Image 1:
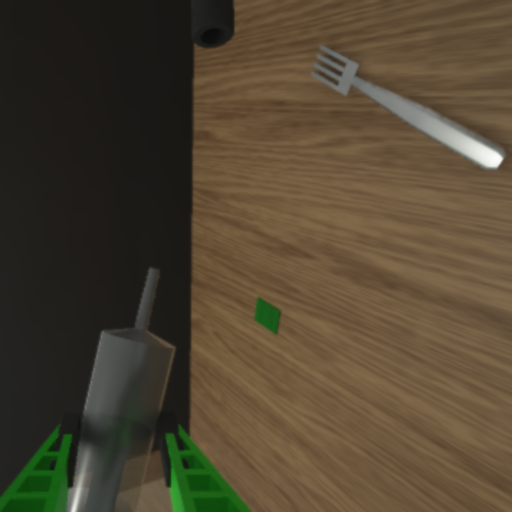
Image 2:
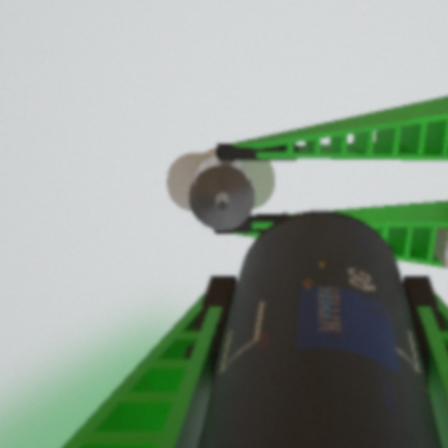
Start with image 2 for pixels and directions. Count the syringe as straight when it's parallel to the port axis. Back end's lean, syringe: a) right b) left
b

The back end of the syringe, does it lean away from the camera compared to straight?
Yes

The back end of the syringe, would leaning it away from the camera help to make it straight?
No

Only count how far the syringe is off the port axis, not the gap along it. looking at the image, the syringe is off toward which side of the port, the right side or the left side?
the left side

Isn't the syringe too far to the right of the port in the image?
No

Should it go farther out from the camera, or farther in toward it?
Farther in toward the camera, 16.0 mm.

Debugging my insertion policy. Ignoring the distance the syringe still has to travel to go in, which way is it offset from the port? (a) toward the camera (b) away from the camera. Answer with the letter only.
b

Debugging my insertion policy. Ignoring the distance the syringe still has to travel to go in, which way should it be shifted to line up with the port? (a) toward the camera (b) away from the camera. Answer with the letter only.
a
